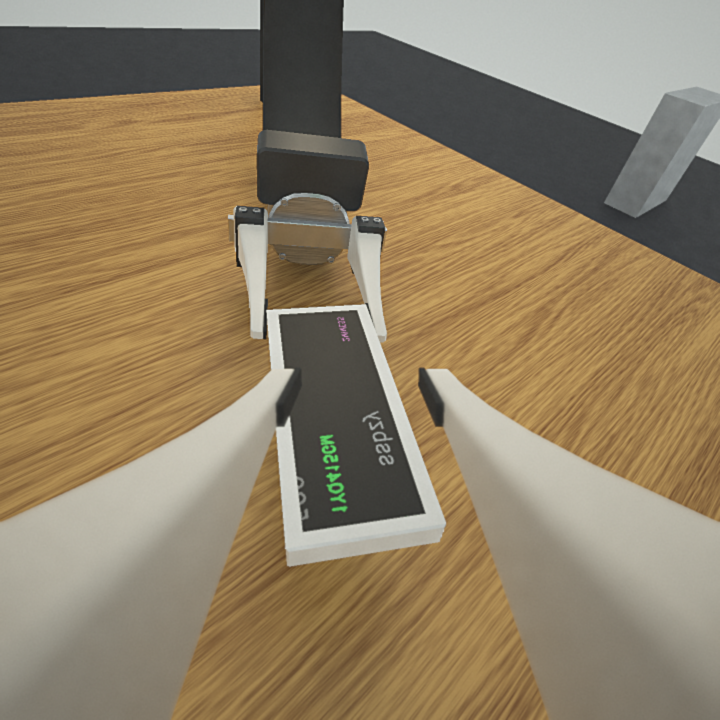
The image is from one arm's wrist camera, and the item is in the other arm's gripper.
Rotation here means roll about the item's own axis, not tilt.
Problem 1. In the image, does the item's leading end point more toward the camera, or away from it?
Toward

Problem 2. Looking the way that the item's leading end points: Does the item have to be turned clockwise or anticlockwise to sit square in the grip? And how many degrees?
Anticlockwise, 4 degrees
